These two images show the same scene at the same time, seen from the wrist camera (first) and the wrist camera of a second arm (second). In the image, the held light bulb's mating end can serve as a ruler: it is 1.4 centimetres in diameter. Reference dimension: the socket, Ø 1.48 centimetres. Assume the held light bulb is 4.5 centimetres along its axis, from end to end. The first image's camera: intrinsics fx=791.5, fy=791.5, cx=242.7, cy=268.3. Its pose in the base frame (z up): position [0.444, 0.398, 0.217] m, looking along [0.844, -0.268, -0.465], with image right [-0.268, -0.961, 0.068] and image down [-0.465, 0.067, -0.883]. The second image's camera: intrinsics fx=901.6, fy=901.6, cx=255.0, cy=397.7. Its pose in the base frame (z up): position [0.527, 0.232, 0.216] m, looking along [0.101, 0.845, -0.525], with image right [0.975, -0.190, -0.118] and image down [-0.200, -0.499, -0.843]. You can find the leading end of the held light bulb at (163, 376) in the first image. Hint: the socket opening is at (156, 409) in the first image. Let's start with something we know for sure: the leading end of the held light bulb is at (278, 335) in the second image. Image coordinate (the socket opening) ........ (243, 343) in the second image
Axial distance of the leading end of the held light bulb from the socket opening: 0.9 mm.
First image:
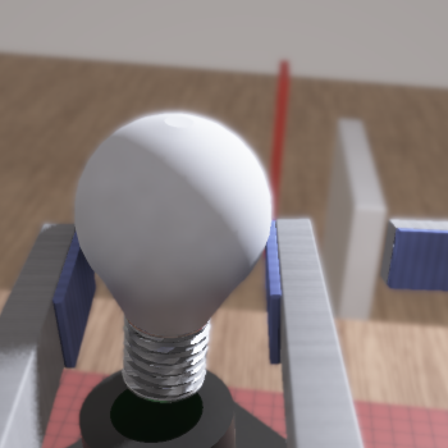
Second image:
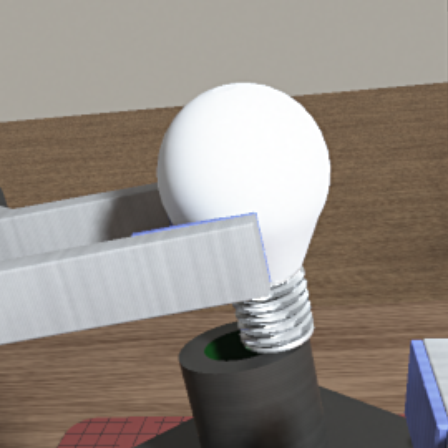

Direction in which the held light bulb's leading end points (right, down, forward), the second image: [0.20, 0.82, 0.54]
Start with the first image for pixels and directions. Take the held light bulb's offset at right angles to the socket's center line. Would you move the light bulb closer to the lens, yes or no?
Yes
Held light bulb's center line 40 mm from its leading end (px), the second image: (231, 120)
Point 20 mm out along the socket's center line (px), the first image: (145, 307)
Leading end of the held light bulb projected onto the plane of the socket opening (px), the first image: (164, 380)
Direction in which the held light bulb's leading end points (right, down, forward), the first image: [-0.10, 0.84, 0.53]
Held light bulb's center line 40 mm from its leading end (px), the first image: (177, 156)
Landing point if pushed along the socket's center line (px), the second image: (279, 339)
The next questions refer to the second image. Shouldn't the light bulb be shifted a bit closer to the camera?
No
